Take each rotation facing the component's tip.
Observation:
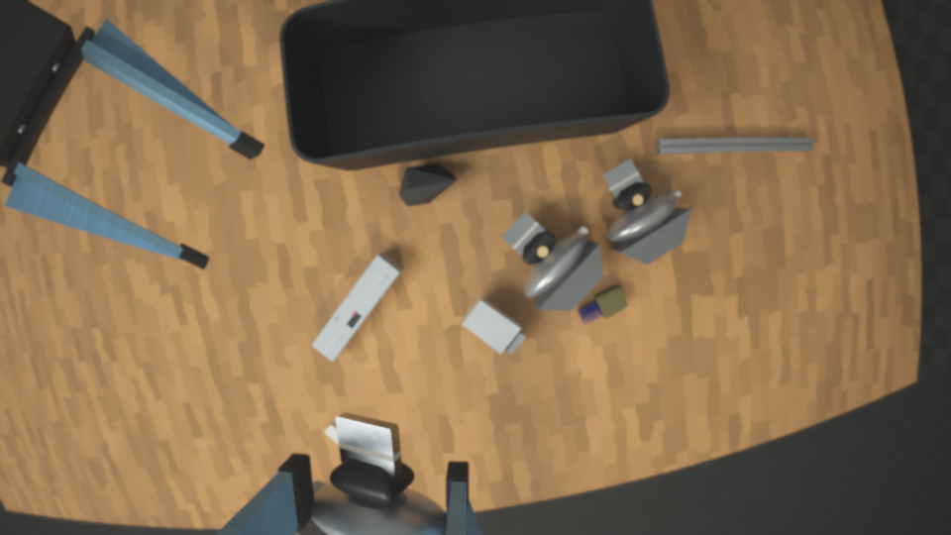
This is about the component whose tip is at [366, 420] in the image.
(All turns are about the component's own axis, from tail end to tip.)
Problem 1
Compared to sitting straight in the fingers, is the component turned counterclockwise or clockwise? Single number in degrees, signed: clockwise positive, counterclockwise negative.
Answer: +24
